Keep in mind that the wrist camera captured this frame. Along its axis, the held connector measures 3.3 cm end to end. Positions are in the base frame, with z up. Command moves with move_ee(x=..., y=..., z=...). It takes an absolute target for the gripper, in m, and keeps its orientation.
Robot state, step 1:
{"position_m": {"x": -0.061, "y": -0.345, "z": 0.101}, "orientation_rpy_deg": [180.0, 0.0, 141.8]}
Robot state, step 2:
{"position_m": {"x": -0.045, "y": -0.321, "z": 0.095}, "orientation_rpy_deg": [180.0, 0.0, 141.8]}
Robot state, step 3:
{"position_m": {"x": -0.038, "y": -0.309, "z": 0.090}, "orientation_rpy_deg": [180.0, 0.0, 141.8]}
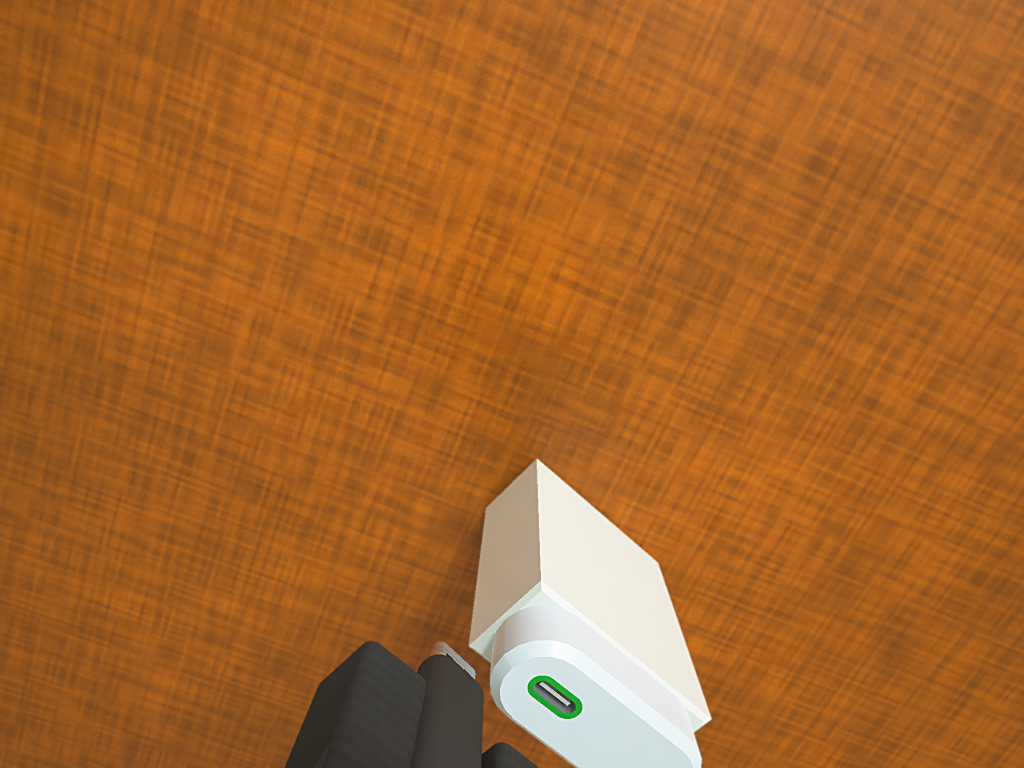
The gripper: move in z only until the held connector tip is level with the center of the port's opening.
move_ee(x=-0.038, y=-0.309, z=0.085)
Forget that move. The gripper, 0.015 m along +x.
move_ee(x=-0.023, y=-0.309, z=0.090)
